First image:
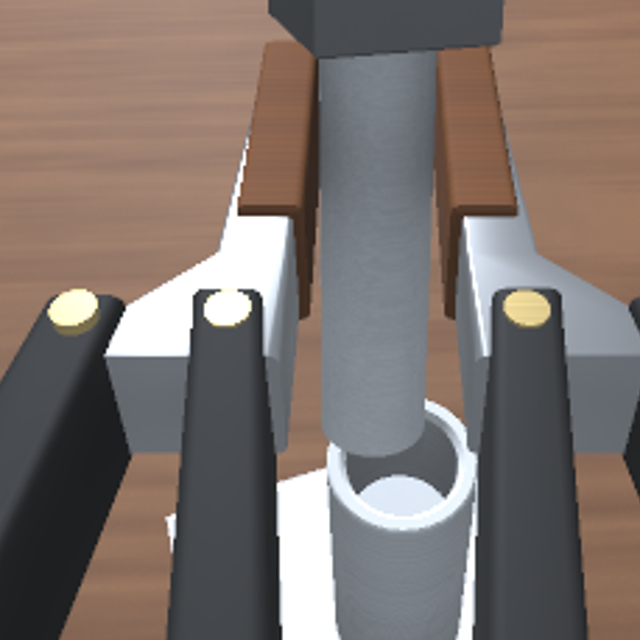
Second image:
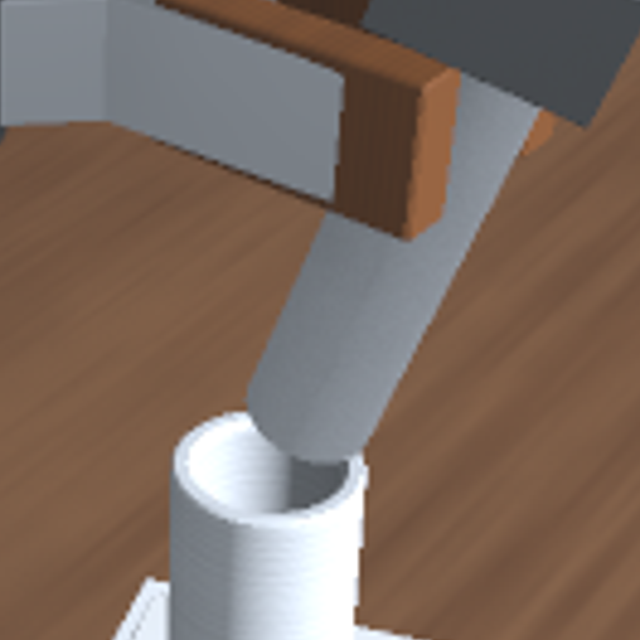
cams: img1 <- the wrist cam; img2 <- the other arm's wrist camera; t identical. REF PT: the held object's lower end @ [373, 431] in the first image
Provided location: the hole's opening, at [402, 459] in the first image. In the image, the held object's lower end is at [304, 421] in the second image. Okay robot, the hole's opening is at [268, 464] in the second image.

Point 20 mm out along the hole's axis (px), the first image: [404, 385]
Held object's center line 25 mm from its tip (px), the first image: [374, 295]
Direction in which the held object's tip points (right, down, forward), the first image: [-0.01, 0.94, 0.33]
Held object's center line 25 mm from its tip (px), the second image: [368, 287]
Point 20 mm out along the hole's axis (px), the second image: [274, 334]
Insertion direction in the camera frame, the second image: [0.00, 0.84, 0.54]
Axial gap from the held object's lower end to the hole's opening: 5.0 mm
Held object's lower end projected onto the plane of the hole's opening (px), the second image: [302, 452]
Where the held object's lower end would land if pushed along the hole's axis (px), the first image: [373, 448]

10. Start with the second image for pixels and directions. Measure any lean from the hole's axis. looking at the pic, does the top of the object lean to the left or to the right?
right

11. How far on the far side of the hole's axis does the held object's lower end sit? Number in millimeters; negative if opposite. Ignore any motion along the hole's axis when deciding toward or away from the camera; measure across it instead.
3.0

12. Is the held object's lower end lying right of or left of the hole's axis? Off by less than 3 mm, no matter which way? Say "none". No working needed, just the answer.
Right

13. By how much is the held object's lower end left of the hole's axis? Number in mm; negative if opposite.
-4.3

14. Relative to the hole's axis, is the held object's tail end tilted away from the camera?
No

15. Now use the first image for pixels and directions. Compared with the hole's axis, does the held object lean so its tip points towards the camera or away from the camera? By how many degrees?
19° towards

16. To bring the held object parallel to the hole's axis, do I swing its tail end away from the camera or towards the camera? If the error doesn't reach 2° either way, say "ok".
Towards
